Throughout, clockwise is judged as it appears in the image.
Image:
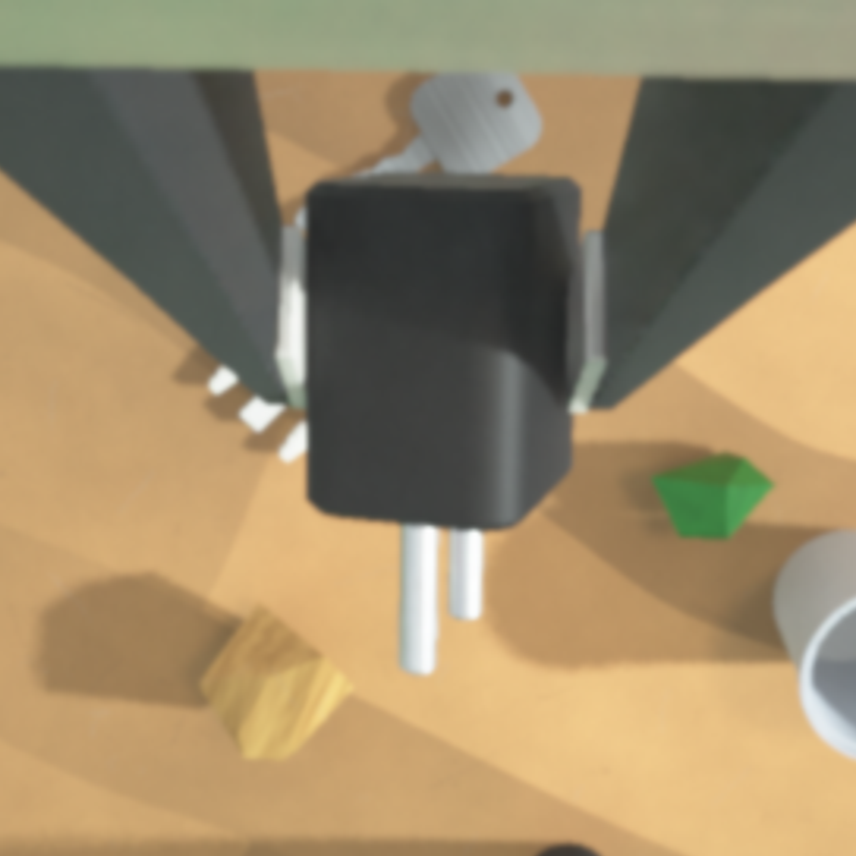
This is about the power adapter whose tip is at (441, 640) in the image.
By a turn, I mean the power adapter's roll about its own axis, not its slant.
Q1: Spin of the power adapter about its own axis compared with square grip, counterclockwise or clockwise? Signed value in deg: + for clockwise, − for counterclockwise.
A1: 18
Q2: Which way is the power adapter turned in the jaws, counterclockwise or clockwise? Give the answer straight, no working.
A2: Clockwise
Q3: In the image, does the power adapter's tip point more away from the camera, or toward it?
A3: Away
